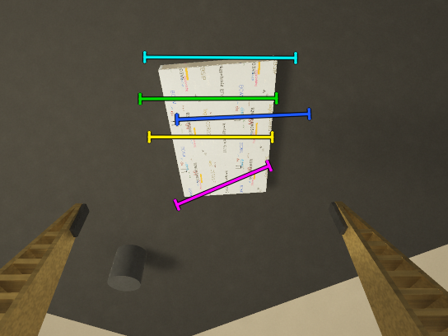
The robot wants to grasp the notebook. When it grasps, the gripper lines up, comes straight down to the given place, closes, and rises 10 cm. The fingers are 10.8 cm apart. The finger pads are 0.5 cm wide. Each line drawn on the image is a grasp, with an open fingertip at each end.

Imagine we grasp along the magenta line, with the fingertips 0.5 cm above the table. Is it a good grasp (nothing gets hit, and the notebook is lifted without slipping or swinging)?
No.
